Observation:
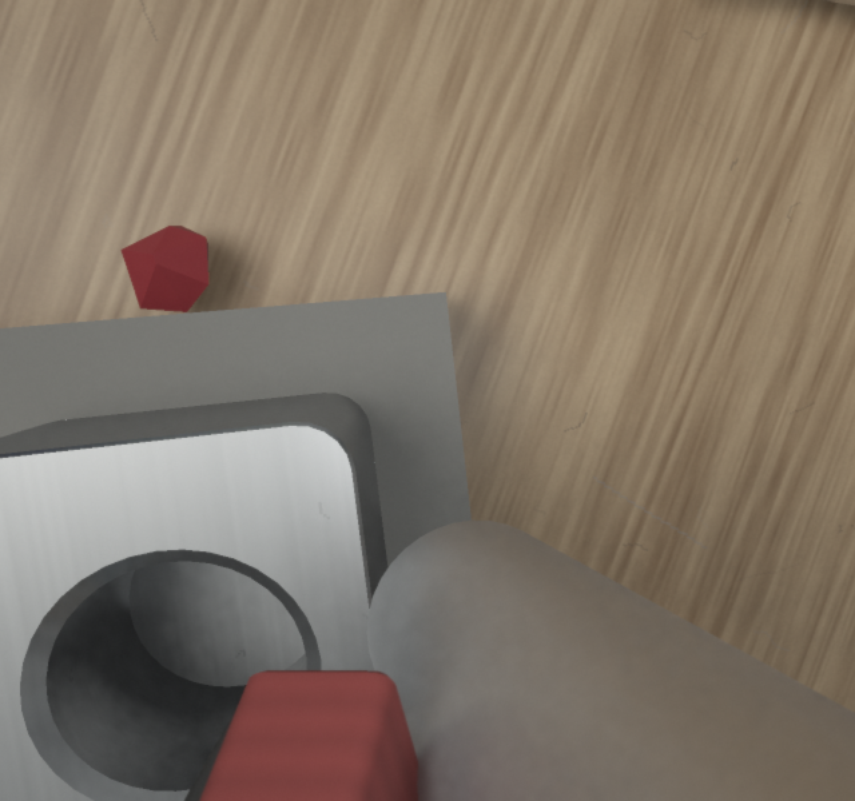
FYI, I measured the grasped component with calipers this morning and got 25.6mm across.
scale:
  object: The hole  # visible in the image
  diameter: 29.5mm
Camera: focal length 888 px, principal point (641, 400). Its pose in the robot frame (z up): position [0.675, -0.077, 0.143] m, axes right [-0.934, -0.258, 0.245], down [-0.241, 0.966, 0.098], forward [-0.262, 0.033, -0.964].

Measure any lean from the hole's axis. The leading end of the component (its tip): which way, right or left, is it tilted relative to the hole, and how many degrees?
Left, 5.6°
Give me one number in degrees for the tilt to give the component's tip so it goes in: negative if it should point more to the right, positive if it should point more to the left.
-5.6°
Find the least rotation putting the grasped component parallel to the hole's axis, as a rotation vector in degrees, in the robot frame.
[-7, 6, 0]
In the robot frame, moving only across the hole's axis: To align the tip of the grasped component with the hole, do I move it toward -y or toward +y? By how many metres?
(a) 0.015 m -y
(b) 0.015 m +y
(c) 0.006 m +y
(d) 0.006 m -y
b
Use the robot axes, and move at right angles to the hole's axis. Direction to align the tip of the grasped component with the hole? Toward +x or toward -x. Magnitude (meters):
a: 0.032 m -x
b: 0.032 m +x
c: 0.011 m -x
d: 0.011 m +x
b
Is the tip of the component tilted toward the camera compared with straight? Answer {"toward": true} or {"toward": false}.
{"toward": false}
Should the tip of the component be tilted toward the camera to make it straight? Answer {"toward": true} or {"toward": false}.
{"toward": true}
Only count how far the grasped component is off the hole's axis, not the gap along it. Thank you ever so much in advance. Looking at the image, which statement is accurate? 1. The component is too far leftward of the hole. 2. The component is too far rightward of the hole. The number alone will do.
2
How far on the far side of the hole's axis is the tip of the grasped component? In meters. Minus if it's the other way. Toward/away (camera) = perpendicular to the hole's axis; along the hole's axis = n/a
-0.015
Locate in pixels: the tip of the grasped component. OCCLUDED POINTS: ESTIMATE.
(470, 618)
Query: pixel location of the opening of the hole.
(176, 684)
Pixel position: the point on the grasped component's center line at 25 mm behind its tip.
(517, 674)
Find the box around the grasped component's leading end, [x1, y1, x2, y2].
[381, 532, 554, 706]
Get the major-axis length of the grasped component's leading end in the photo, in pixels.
182 px
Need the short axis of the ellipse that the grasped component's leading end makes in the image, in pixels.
166 px
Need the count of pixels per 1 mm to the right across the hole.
8.9
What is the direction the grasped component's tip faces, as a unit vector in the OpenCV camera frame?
[-0.37, 0.00, 0.93]
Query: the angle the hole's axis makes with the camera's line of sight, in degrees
25.2°
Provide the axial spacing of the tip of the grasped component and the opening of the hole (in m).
0.003 m
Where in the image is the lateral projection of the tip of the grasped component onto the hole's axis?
(170, 694)
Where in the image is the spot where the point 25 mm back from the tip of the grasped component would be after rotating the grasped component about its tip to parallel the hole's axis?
(485, 702)
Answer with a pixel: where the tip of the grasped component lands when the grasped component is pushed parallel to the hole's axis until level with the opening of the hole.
(469, 611)
